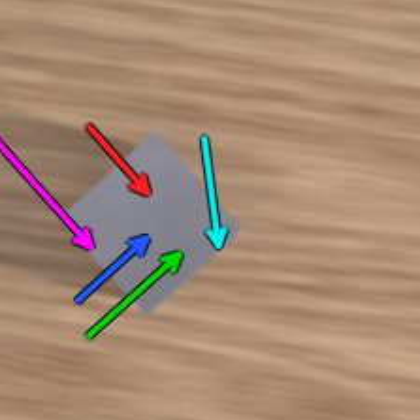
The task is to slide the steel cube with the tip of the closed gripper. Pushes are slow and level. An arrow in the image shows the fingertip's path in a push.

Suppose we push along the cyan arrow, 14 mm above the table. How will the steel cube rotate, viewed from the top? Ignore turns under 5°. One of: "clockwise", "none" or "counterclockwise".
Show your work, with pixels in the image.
The push goes from (204, 138) to (218, 245).
In the image, it goes mostly down.
The center of mass is at (156, 228).
The push's line passes right of the center of mass.
Pushing down, right of the center of mass, turns it clockwise.
Answer: clockwise
